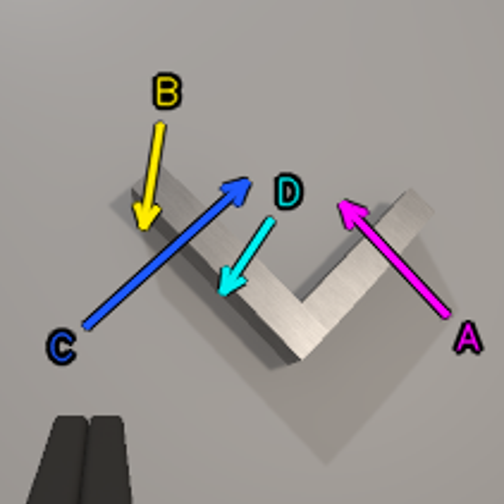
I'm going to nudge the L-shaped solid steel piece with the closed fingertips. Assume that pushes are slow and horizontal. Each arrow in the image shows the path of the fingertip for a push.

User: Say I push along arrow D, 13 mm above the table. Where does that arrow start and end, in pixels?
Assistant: From (270, 220) to (223, 290)

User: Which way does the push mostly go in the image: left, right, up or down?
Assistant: down

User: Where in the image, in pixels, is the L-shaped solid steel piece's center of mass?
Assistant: (290, 263)

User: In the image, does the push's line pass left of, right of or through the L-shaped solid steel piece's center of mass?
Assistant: Left of it

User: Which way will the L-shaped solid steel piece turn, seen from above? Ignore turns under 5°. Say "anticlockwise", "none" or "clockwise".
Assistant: anticlockwise
